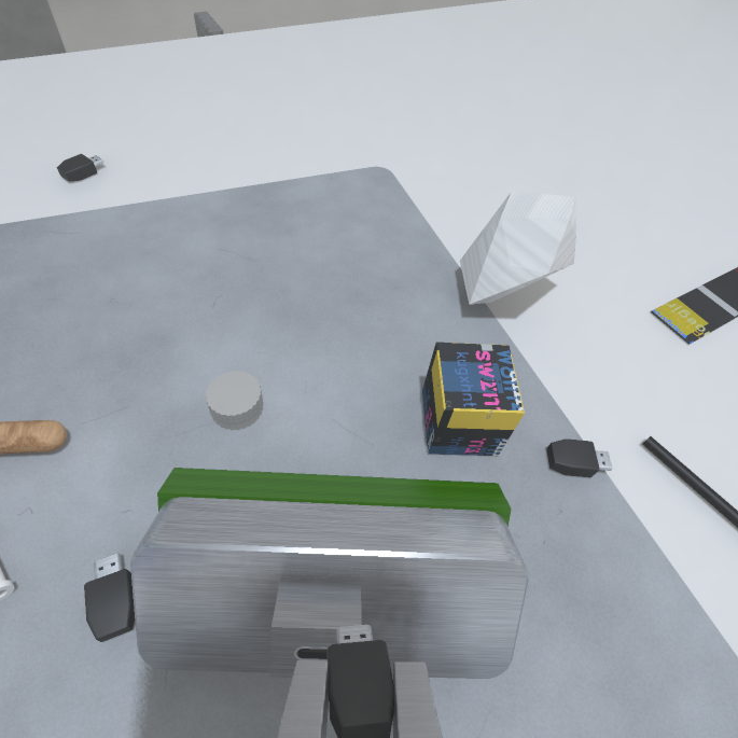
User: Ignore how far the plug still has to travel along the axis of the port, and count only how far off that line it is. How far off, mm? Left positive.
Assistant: -8.9 mm

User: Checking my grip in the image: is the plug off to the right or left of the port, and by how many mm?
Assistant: Right, 8.9 mm

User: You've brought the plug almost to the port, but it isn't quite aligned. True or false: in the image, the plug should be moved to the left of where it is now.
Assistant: True

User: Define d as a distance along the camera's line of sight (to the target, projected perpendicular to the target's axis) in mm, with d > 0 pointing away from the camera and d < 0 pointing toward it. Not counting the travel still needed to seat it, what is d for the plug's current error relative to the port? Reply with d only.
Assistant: -8.4

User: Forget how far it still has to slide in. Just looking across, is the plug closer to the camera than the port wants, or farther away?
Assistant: closer

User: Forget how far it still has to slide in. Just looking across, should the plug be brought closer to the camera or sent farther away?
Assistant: farther away

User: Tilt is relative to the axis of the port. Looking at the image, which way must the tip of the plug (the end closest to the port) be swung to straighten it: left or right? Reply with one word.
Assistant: right

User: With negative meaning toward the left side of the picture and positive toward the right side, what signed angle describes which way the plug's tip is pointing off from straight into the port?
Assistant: -5°

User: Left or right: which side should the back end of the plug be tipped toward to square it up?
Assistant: Left
